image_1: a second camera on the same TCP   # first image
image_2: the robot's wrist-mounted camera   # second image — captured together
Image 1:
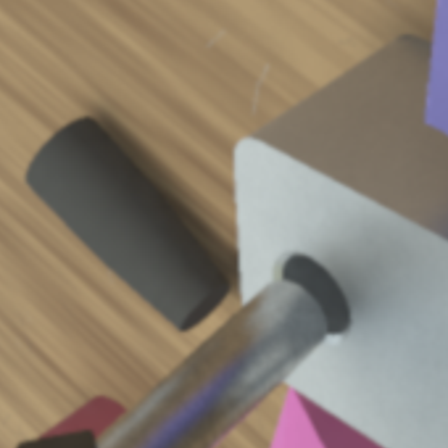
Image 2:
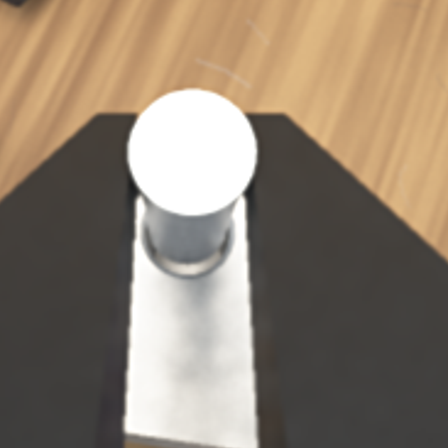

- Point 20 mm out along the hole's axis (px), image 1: [201, 379]
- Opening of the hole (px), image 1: [311, 298]
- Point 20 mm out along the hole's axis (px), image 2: [186, 188]
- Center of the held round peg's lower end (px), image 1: [293, 314]

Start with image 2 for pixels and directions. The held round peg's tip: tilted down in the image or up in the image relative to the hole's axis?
Up

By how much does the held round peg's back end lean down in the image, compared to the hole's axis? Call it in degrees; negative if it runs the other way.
+9
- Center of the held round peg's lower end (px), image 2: [187, 227]
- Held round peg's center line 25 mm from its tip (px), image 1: [173, 427]
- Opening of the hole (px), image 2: [187, 230]
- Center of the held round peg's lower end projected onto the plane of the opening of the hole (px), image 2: [187, 234]
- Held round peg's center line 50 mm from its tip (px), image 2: [191, 162]
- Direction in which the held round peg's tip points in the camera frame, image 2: [-0.01, 0.22, 0.98]
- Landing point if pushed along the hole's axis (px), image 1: [313, 299]
